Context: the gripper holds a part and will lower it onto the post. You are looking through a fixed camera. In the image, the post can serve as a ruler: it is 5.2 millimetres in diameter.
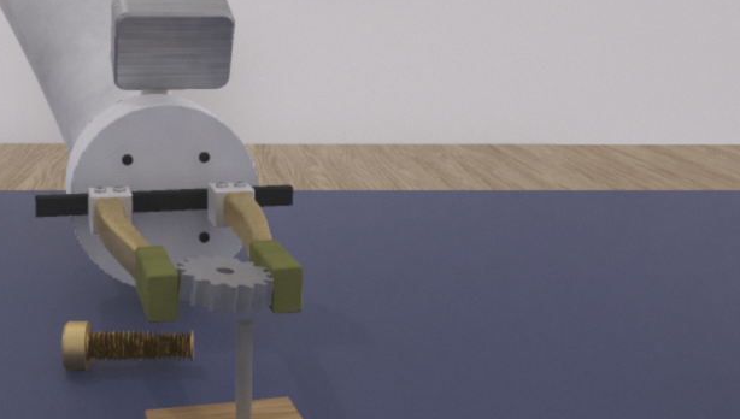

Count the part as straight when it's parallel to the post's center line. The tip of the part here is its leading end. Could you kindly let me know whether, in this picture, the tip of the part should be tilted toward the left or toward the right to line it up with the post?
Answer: The tip should be tilted toward the right.
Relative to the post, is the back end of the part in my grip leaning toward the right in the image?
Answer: Yes
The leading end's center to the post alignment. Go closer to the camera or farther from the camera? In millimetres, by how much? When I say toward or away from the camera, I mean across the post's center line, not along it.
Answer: 4.6 mm farther
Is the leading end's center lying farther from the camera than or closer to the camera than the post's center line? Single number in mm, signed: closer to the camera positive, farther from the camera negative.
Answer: 4.6
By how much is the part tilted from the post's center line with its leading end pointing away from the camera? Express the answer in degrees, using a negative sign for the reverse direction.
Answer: -1
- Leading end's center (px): (222, 295)
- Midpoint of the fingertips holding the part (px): (226, 294)
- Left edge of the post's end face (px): (236, 322)
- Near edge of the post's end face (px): (244, 325)
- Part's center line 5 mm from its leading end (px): (224, 280)
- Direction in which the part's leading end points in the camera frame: [-0.12, 0.98, 0.16]
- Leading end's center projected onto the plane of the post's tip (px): (221, 327)
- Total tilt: 7°
